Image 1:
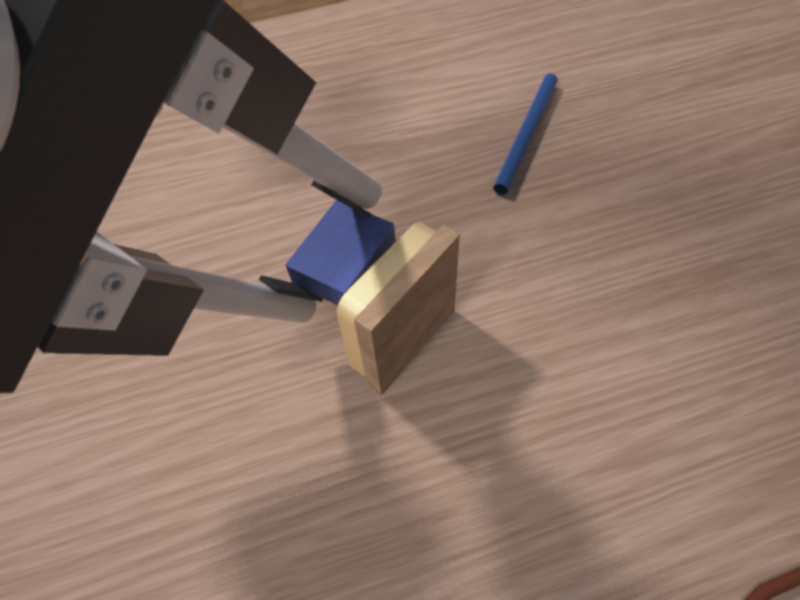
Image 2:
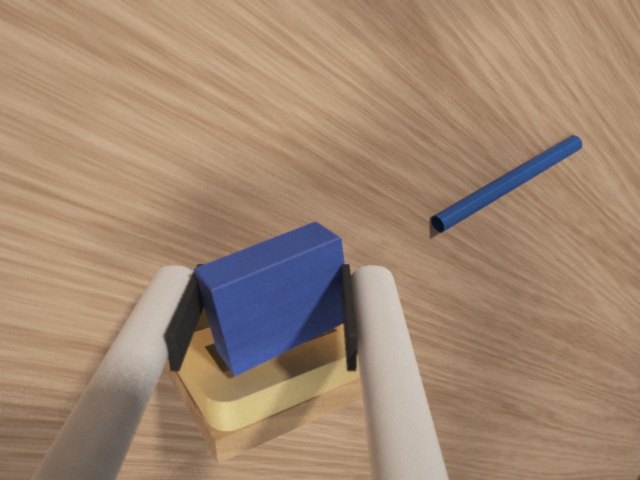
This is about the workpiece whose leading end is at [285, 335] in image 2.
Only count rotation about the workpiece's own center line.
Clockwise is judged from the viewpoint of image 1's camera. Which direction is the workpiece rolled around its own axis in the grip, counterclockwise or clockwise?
clockwise

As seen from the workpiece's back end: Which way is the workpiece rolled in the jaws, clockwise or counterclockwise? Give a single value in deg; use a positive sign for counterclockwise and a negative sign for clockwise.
31.0

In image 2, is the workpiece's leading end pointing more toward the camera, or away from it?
away

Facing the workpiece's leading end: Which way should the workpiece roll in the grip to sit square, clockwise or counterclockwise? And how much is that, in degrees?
31.0° counterclockwise

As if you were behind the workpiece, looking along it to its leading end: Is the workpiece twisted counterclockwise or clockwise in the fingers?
counterclockwise
